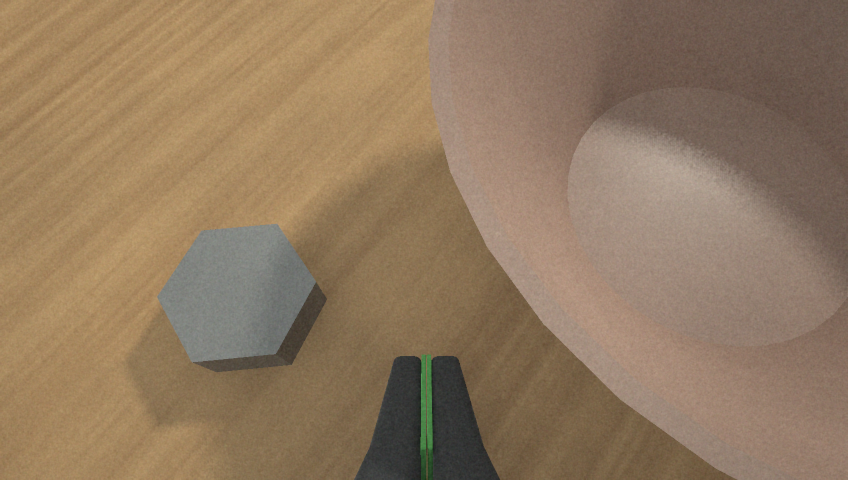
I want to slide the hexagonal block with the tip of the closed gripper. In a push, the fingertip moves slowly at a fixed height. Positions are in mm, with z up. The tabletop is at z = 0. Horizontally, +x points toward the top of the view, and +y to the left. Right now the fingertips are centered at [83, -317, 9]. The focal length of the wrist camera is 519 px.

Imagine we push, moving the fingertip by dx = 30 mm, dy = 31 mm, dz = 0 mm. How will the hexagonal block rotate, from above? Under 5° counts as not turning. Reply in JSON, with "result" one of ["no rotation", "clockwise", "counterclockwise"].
{"result": "counterclockwise"}
